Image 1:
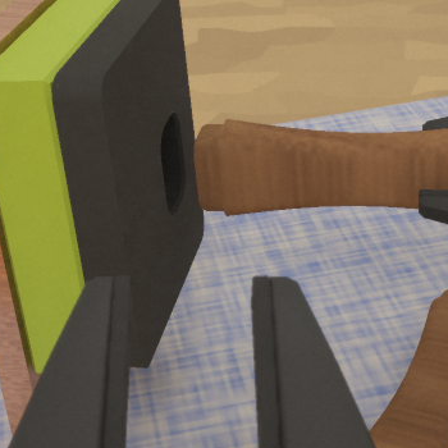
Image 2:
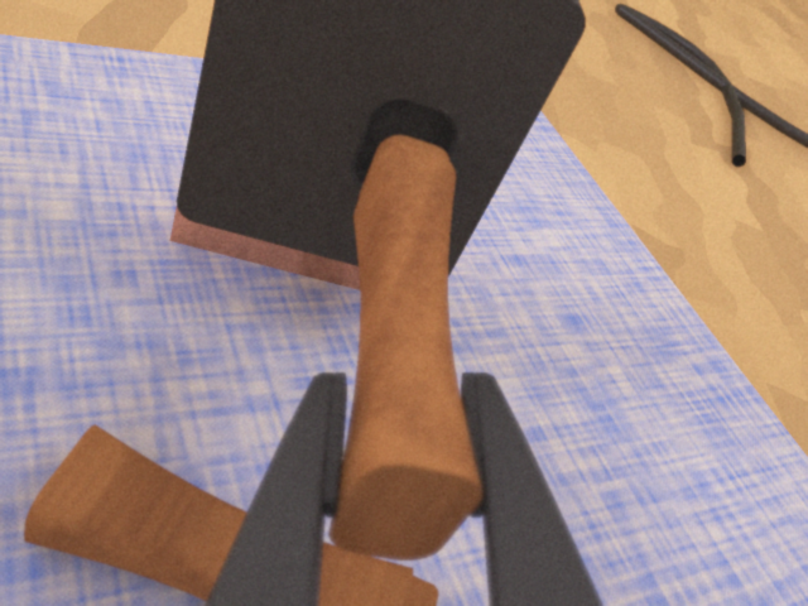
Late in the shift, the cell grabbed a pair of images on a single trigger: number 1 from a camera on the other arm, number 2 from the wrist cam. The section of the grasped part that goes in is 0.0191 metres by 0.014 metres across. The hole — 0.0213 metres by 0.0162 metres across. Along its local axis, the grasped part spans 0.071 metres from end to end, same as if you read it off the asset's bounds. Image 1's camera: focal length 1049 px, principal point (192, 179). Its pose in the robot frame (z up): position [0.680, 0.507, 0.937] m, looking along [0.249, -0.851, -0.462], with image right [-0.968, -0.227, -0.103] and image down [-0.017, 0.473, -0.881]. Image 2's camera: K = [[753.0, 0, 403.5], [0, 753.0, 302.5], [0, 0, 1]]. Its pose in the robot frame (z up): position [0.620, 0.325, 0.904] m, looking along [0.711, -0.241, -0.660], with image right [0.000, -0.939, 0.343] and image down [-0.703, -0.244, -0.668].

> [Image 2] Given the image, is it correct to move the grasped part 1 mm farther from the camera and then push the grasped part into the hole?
Not yet. That move goes the wrong way. Move the grasped part 1 mm closer to the camera. Then guide it straight in.

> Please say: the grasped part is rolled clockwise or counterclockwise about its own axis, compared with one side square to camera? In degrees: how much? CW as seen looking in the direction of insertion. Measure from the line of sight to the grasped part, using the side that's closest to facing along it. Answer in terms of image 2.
Clockwise, 20°

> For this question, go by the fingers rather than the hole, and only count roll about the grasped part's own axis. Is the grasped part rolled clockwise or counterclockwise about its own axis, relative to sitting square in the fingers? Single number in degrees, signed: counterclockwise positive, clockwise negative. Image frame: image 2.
-20
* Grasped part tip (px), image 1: (202, 167)
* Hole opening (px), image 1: (173, 163)
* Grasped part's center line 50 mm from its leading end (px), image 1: (420, 170)
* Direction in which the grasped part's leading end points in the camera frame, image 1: [-0.97, -0.02, 0.25]
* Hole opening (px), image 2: (403, 154)
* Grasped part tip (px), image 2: (403, 179)
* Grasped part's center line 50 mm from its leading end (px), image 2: (402, 383)
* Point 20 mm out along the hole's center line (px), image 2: (403, 217)
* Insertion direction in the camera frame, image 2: [0.00, -0.70, 0.71]
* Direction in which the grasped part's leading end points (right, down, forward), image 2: [0.00, -0.70, 0.71]
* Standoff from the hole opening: 7 mm
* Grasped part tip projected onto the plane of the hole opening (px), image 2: (403, 158)
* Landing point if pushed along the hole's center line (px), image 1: (174, 166)
